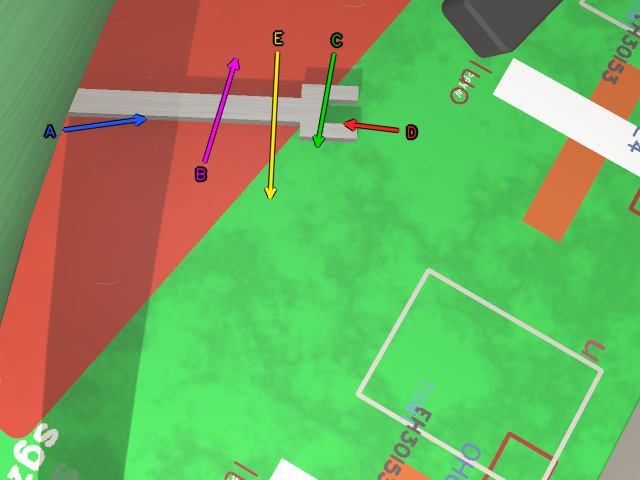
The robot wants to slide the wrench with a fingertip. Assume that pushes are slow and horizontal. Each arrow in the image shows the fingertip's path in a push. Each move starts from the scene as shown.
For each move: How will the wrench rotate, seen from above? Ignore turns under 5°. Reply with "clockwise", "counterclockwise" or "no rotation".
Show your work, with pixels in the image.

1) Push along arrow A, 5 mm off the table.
Center of mass: [223, 108]
Path: [64, 129] to [143, 118]
Looking along the push, its line passes 1 mm left of the center of mass.
That leaves almost no lever to turn it.
Answer: no rotation

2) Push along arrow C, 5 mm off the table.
Center of mass: [223, 108]
Path: [333, 54] to [317, 145]
Looking along the push, its line passes 64 mm left of the center of mass.
Pushing on the left turns it clockwise.
Answer: clockwise

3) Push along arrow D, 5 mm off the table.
Center of mass: [223, 108]
Path: [397, 130] to [346, 124]
The line of the push goes through the center of mass.
That leaves almost no lever to turn it.
Answer: no rotation
